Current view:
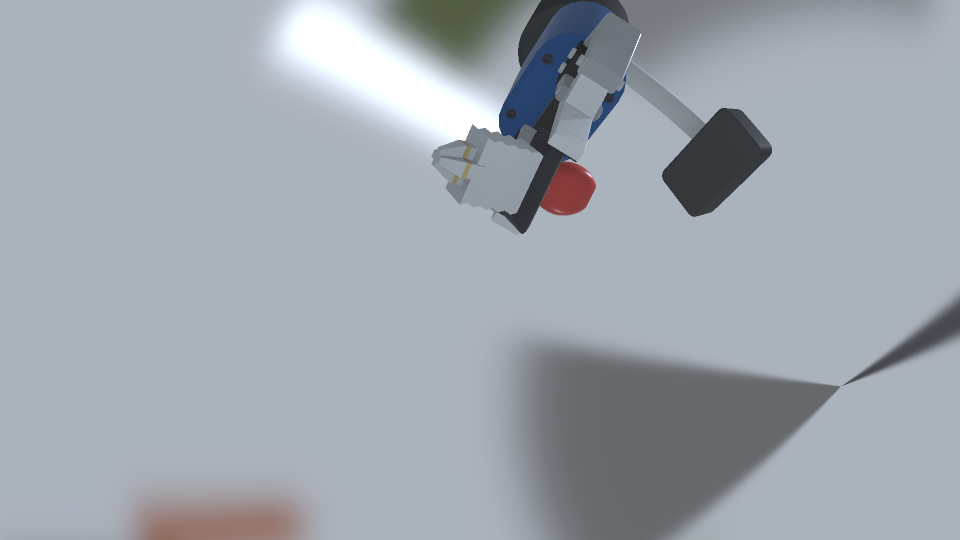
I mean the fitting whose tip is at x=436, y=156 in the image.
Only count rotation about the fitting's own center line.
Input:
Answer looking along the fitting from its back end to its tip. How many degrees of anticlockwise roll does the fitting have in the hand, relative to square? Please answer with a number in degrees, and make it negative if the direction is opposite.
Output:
-21.7

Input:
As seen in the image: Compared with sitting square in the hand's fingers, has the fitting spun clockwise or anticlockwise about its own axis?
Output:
Anticlockwise
